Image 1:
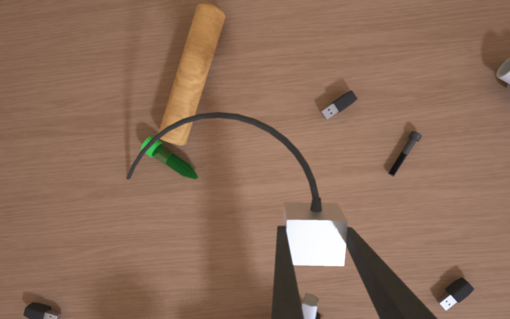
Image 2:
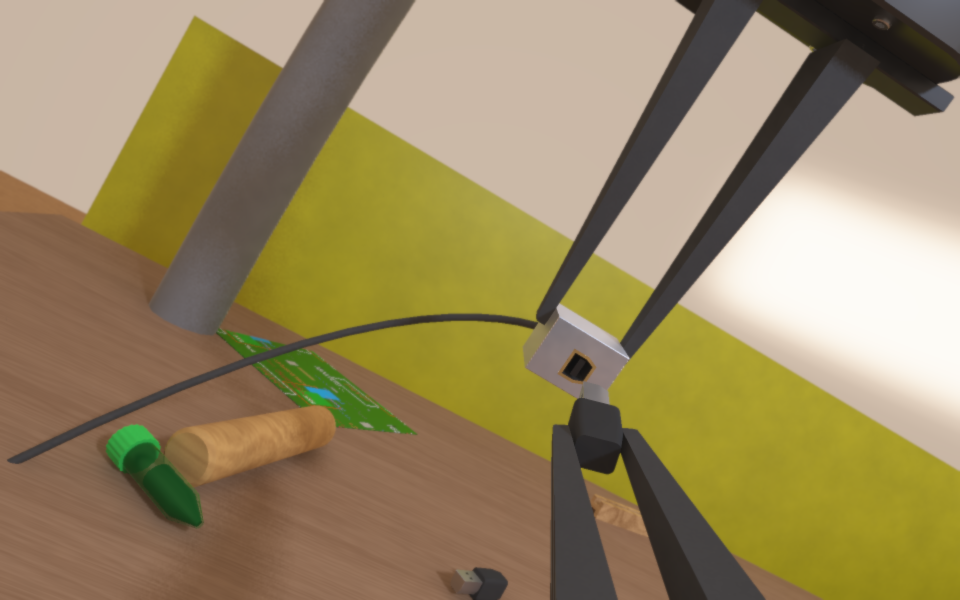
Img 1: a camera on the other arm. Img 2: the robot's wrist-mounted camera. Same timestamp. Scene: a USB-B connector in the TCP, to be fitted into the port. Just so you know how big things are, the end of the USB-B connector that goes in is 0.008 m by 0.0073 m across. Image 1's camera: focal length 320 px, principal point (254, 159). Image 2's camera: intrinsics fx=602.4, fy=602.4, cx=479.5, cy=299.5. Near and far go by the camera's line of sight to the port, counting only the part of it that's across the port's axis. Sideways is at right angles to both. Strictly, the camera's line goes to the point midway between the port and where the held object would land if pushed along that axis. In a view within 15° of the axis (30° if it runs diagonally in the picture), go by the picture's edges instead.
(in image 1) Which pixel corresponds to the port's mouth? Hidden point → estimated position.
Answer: (313, 252)

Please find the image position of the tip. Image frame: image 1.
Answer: (311, 299)

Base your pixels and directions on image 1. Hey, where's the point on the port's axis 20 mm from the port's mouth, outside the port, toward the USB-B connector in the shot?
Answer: (311, 286)

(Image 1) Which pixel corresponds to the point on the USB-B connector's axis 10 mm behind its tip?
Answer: (308, 313)

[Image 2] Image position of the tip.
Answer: (592, 396)

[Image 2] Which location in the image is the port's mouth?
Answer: (578, 368)

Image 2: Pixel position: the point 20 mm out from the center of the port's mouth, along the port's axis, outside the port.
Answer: (586, 391)

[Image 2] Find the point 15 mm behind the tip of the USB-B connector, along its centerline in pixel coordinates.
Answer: (594, 423)

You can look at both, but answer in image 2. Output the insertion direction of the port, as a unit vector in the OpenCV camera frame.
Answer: [0.04, -0.23, 0.97]

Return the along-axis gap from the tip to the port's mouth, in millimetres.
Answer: 27

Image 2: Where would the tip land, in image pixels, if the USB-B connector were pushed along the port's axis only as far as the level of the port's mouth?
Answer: (580, 365)

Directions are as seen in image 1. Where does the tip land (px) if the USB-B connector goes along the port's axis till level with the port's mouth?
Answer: (313, 253)

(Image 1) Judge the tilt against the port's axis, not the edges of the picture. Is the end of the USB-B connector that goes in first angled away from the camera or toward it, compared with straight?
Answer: toward

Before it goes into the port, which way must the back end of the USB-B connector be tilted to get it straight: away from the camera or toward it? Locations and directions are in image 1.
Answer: The back end must be tilted 8° toward the camera.

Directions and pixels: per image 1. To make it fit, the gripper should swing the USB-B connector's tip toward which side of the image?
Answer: Left

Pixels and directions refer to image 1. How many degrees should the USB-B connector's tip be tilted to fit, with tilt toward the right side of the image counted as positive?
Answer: -4°

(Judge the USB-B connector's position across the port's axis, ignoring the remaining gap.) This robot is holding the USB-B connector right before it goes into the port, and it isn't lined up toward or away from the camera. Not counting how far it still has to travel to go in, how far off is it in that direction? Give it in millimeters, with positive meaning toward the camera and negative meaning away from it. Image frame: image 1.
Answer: +1 mm

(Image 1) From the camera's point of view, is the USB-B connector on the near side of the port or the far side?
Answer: The near side.

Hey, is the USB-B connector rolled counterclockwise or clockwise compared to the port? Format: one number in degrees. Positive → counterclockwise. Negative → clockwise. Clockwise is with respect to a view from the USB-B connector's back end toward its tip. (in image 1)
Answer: 19

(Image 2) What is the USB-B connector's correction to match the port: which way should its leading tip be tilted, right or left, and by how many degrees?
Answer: Left, 8 degrees

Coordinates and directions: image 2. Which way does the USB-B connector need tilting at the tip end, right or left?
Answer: Left
